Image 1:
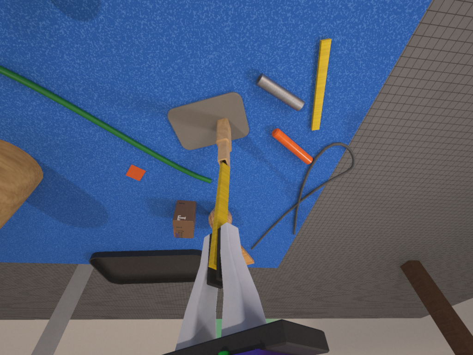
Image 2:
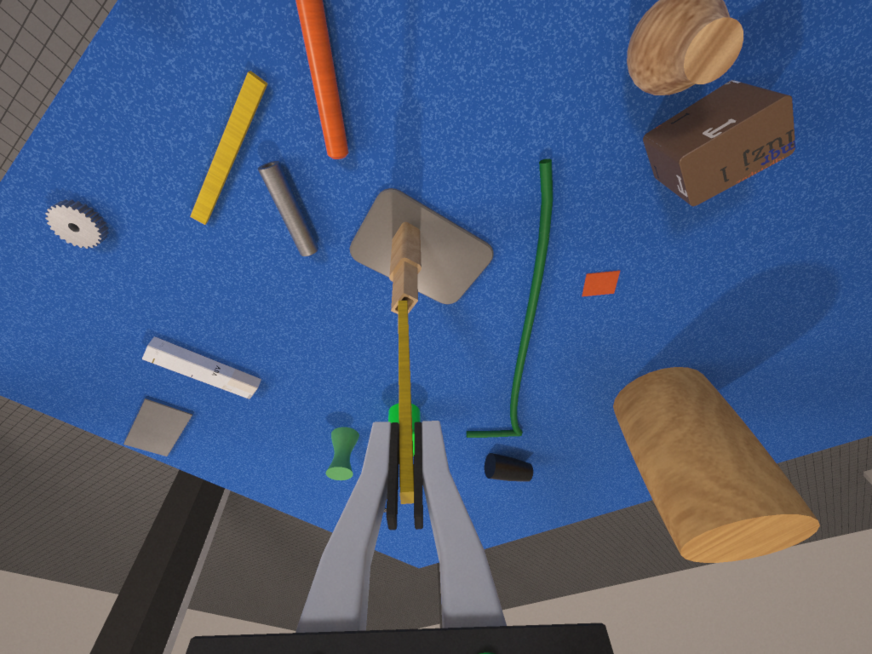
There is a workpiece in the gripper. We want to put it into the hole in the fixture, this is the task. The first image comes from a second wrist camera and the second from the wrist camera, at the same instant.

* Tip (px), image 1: [224, 166]
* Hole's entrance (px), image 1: [223, 164]
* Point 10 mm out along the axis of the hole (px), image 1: [223, 172]
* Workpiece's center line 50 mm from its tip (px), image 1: [221, 213]
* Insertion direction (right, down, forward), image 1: [-0.03, -0.68, 0.74]
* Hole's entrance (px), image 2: [404, 305]
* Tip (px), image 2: [403, 307]
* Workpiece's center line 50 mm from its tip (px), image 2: [405, 397]
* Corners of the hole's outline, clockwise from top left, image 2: [404, 296], [414, 301], [404, 314], [394, 309]
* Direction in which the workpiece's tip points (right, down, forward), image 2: [-0.06, -0.69, 0.72]
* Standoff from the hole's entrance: 2.4 mm
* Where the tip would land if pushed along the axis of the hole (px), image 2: [403, 304]
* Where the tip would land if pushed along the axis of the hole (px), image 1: [224, 164]
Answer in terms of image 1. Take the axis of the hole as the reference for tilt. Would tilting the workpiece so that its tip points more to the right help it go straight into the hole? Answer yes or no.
no
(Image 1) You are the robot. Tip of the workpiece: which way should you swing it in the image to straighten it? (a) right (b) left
b
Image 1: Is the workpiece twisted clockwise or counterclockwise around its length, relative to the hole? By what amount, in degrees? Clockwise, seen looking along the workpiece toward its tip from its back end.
Counterclockwise, 32.4°
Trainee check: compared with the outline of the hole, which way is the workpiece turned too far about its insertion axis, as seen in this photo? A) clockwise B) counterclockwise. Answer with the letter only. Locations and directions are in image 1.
B
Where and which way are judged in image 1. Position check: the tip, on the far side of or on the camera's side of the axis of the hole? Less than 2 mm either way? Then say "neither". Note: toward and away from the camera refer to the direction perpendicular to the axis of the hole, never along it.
neither
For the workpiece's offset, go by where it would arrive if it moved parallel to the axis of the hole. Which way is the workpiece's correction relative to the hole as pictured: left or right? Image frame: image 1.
Left
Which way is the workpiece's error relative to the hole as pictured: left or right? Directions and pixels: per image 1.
Right
